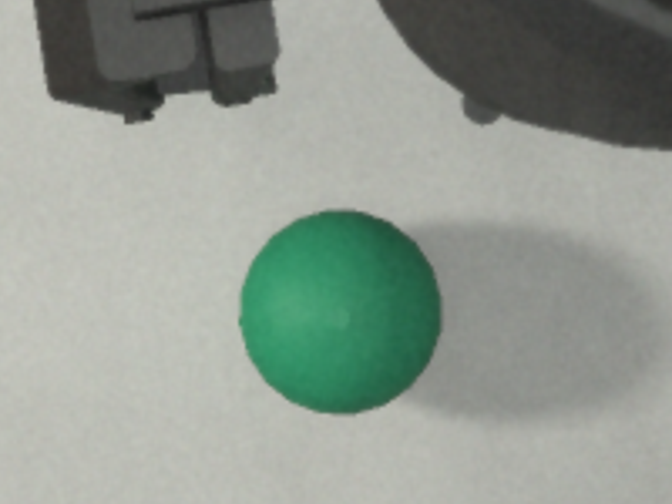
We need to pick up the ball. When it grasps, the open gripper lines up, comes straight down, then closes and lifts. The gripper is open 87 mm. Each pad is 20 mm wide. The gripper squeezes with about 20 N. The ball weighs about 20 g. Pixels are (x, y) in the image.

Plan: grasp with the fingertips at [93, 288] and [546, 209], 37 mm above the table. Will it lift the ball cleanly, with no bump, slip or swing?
No.
